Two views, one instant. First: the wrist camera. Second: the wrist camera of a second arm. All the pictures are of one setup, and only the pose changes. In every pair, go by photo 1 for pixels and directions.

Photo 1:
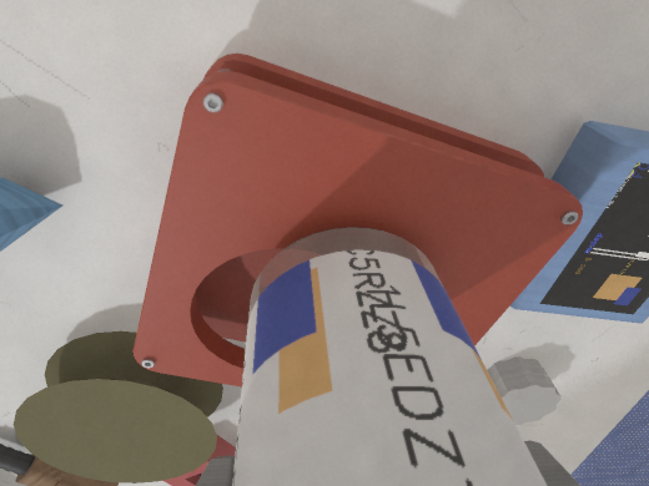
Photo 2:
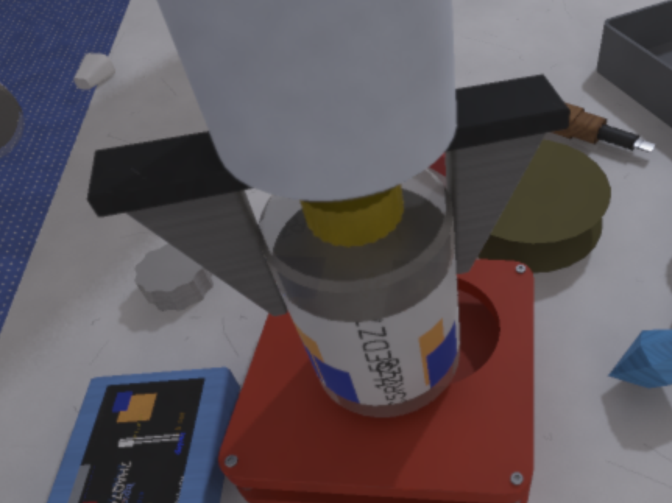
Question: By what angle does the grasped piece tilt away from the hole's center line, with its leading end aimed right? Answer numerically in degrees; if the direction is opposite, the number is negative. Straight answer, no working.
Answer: -1
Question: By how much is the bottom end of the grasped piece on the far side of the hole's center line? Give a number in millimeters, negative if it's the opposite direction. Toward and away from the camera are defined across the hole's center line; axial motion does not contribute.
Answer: -9.7
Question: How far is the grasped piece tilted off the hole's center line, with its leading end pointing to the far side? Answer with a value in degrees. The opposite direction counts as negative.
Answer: 2

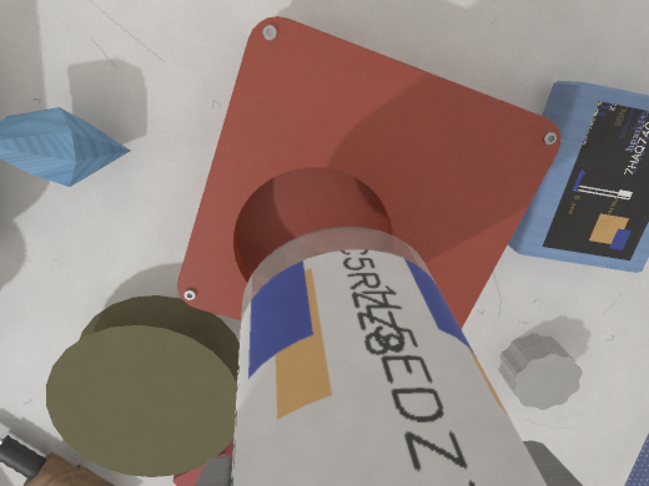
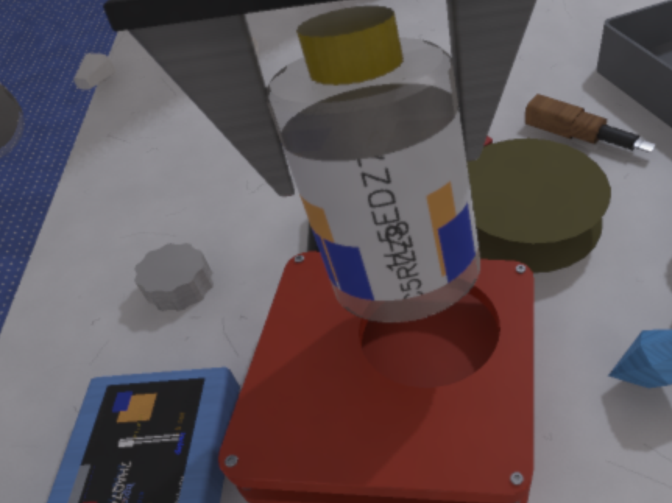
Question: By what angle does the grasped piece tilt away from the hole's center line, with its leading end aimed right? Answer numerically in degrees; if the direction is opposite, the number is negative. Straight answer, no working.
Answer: -2
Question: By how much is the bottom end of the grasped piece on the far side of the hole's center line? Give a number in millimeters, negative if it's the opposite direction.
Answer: 4.9
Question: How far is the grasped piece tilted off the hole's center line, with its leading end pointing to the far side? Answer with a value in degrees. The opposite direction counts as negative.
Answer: -12
